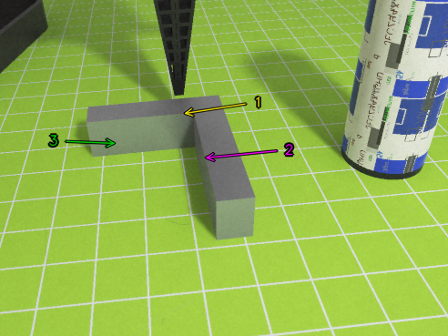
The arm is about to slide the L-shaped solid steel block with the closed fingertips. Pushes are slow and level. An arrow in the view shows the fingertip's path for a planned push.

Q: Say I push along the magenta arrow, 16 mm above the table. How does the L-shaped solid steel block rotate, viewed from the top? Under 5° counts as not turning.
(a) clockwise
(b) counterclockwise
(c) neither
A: a
